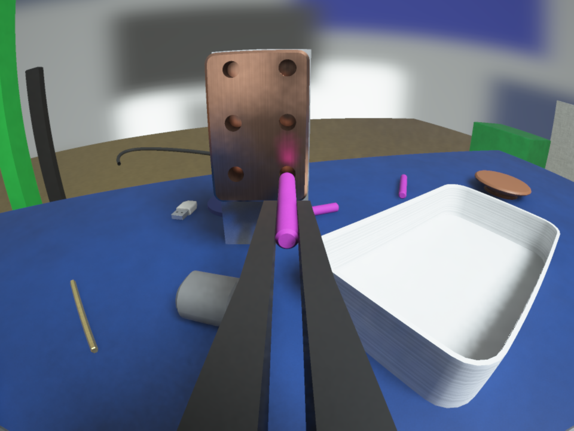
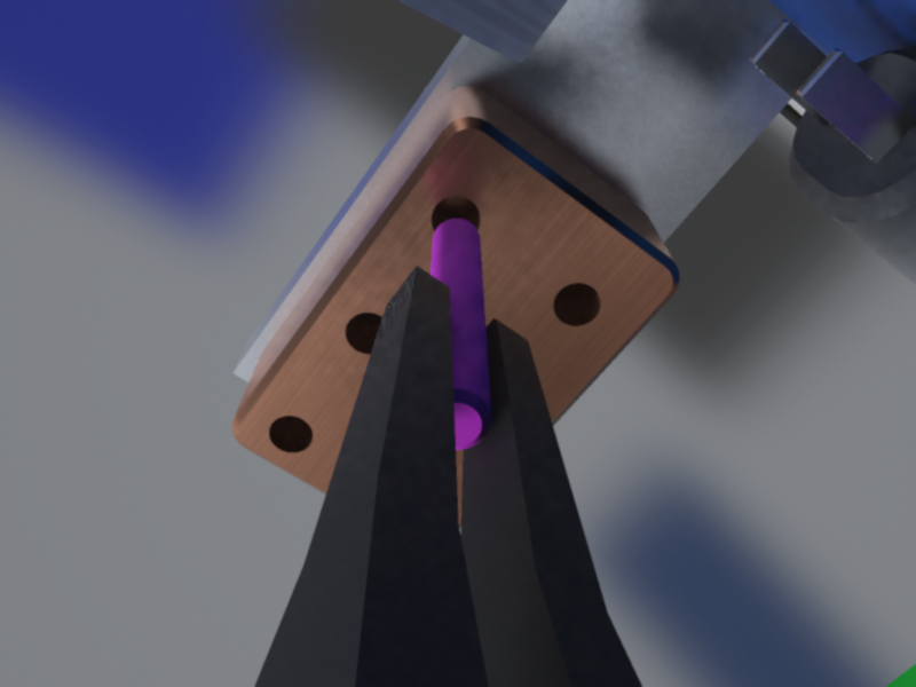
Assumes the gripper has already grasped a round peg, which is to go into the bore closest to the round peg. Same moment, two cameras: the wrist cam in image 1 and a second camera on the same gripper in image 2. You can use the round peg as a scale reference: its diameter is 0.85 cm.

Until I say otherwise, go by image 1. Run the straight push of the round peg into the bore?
Yes. It's lined up and straight, so guide it straight in.
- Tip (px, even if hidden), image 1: (287, 179)
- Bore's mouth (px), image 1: (287, 173)
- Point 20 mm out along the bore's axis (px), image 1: (287, 186)
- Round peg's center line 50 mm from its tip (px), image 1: (287, 223)
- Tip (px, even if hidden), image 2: (456, 238)
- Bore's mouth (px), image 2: (456, 219)
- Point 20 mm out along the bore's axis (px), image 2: (455, 258)
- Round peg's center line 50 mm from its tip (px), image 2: (456, 371)
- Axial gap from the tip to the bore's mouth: 9.6 mm
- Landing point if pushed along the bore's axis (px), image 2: (456, 221)
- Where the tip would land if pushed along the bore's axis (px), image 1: (287, 173)
